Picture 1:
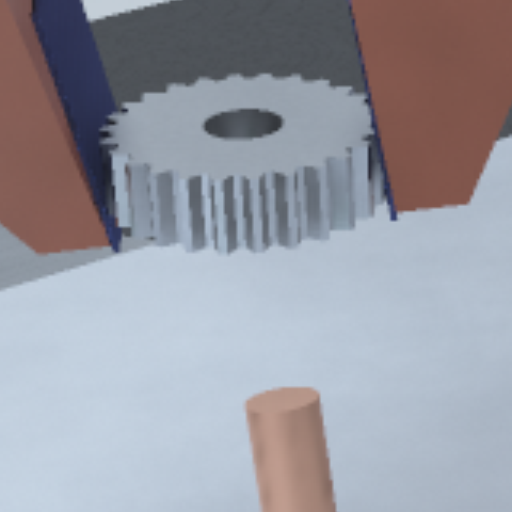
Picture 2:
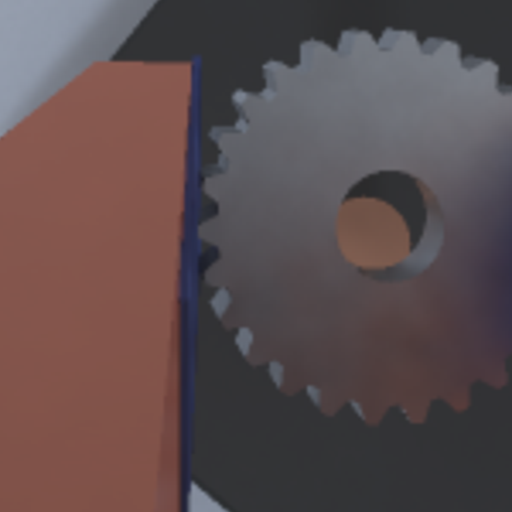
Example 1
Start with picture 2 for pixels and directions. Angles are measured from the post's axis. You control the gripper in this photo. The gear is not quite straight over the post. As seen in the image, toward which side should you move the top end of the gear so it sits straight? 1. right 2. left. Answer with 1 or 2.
2
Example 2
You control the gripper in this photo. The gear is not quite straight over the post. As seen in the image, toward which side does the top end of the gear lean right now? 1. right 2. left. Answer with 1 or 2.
1
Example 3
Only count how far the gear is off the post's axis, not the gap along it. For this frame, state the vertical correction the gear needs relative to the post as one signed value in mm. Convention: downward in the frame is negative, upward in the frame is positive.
-1 mm
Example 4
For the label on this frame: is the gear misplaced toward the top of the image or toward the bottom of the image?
Top
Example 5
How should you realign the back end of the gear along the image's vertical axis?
Tilt it up
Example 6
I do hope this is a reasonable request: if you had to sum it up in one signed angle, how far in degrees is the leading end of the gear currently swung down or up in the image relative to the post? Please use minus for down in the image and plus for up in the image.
+10.1°
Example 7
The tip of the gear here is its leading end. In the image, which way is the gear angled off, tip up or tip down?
Tip up
